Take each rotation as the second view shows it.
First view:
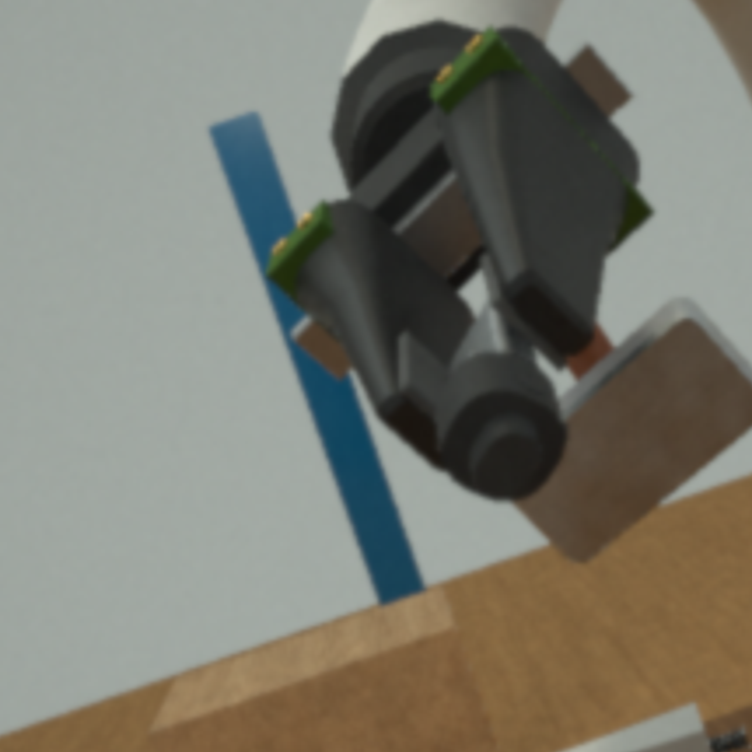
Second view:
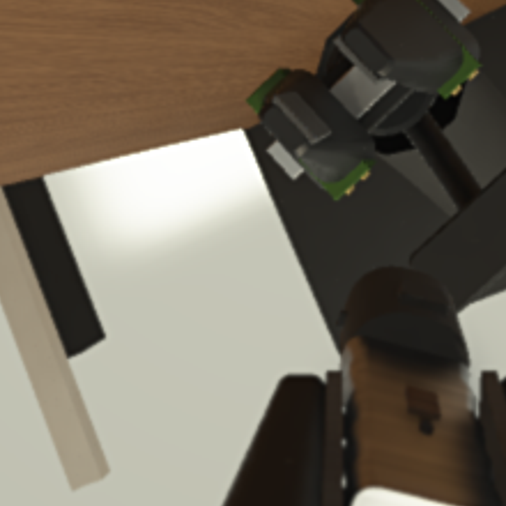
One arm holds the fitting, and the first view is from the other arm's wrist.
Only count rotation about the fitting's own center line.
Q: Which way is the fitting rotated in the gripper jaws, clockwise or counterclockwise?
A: Clockwise

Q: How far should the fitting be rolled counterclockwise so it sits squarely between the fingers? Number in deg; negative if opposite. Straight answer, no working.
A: 17
